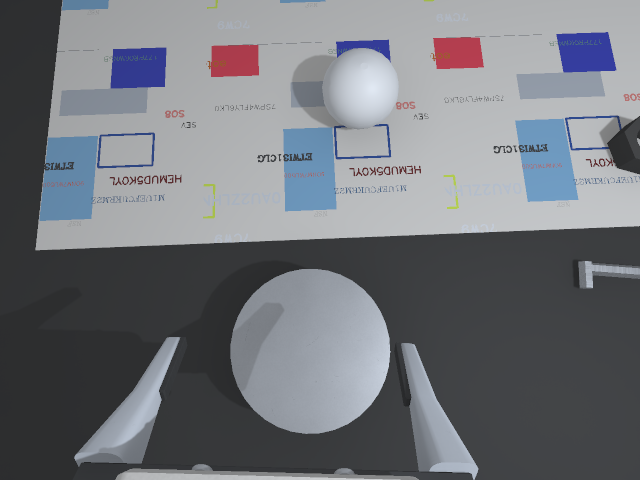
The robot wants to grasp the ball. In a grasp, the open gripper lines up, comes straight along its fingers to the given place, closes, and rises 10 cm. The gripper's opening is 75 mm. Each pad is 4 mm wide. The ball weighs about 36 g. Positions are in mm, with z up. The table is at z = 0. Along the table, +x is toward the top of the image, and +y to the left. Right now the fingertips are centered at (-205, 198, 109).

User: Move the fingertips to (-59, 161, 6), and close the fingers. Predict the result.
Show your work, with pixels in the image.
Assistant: Open fingertips: (303, 116) and (413, 119)
Their height above the table: 6 mm
Way in: clear.
The fingers overlap it by 22 mm from their tips.
They meet a corner or a slope.
That's too steep for friction to hold.
Answer: It slips out as the fingers close.
